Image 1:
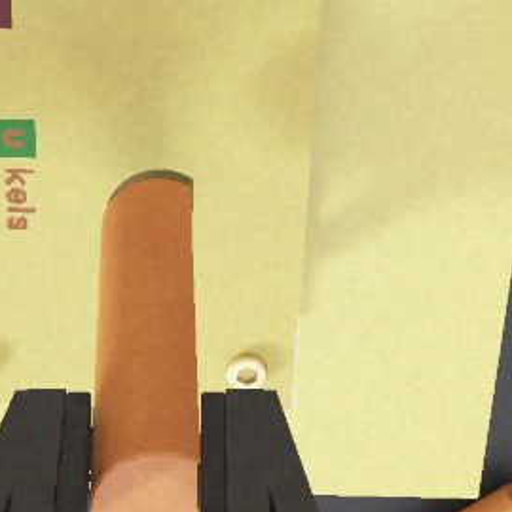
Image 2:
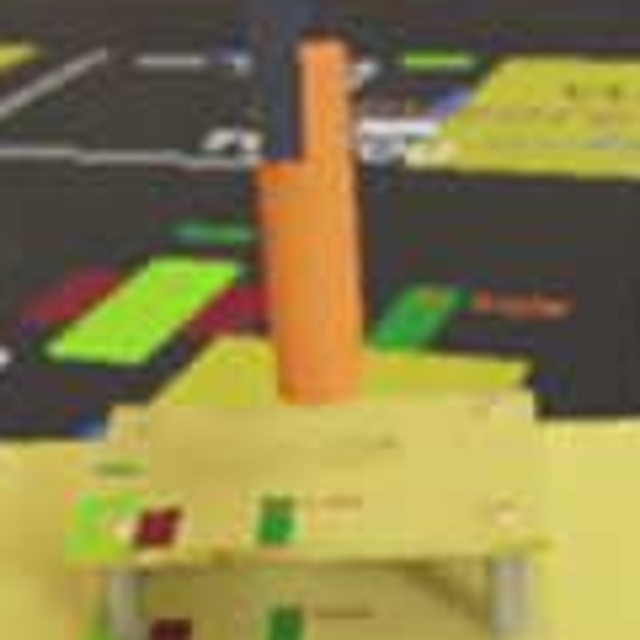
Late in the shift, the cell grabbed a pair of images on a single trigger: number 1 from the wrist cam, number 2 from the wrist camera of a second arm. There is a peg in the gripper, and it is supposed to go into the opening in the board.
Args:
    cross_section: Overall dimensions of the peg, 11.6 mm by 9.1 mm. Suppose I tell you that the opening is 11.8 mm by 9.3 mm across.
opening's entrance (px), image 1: [160, 218]
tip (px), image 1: [158, 228]
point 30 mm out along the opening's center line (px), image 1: [154, 378]
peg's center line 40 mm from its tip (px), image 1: [159, 468]
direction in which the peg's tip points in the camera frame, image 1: [-0.03, -0.60, 0.80]
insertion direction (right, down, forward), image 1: [0.00, -0.59, 0.81]
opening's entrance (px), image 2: [353, 448]
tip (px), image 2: [319, 390]
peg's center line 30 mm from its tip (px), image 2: [305, 172]
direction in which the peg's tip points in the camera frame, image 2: [0.07, 0.93, 0.35]
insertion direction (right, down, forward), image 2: [0.07, 0.92, 0.38]
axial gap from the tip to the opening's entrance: 9 mm
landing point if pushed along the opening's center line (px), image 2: [324, 449]
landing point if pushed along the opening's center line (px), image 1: [160, 186]
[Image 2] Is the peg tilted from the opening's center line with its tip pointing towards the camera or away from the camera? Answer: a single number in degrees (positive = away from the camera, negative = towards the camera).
-1.5
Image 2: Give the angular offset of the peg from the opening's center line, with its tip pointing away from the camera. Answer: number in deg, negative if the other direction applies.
-1.5
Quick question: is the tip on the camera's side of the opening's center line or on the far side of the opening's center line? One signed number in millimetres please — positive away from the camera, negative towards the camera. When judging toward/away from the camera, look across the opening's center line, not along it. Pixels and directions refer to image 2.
0
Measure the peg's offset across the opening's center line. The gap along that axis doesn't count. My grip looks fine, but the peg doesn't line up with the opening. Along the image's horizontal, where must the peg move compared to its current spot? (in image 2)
To the right of it.
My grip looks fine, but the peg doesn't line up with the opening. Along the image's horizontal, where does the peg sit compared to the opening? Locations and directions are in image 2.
To the left of it.
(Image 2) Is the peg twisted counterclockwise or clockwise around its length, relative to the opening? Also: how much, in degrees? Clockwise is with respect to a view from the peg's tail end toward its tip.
counterclockwise, 1.7°
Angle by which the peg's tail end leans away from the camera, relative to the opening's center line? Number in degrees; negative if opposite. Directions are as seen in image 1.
0.1
